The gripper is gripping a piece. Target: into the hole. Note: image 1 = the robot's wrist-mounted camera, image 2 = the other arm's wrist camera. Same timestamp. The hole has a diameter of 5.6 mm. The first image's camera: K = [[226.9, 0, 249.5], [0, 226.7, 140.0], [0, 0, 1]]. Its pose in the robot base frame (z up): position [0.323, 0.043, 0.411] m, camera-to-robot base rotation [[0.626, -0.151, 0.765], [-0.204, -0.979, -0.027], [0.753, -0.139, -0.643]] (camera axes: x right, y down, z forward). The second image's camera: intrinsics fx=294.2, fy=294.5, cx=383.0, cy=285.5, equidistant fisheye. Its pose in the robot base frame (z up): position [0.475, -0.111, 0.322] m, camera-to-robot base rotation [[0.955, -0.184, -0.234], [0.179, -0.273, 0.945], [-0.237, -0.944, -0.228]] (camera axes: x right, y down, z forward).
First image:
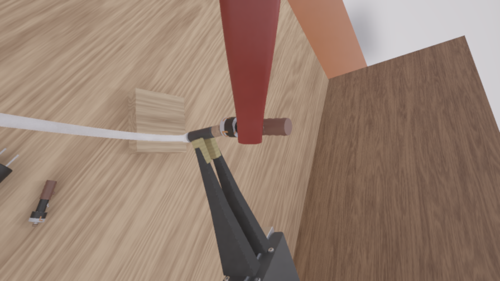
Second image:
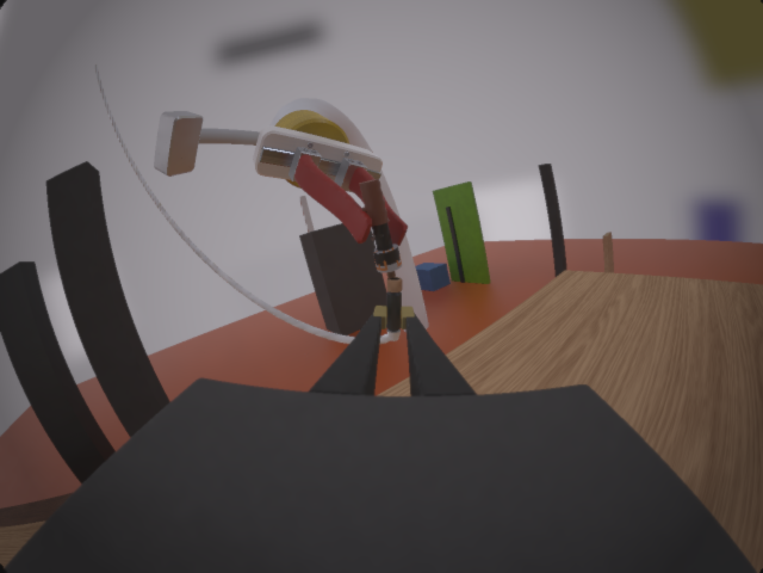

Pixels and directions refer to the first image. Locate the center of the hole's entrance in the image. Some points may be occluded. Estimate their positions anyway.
(222, 129)
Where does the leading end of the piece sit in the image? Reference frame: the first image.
(220, 127)
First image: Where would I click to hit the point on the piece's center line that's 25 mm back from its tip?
(247, 127)
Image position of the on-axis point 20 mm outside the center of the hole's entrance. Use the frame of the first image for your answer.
(245, 124)
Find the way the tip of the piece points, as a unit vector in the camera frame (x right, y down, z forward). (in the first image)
[-0.81, -0.03, 0.59]
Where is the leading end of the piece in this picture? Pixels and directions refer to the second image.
(391, 276)
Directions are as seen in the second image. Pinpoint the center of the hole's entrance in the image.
(394, 278)
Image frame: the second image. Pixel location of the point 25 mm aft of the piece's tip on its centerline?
(382, 235)
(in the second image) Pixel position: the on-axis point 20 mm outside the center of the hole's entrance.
(394, 243)
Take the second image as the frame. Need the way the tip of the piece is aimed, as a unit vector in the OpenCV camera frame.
[0.22, 0.89, 0.40]
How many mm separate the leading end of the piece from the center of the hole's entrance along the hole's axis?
1 mm
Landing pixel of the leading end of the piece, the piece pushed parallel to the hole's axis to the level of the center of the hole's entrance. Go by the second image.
(391, 277)
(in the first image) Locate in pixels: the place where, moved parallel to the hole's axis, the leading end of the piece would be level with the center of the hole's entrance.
(220, 127)
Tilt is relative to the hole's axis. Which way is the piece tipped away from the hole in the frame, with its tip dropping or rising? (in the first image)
rising
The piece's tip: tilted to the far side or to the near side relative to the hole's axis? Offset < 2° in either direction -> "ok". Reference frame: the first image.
far side
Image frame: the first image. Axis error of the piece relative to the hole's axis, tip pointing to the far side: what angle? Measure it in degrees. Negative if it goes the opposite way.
+12
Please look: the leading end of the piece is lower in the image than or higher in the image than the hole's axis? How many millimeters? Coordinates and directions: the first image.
2 mm higher
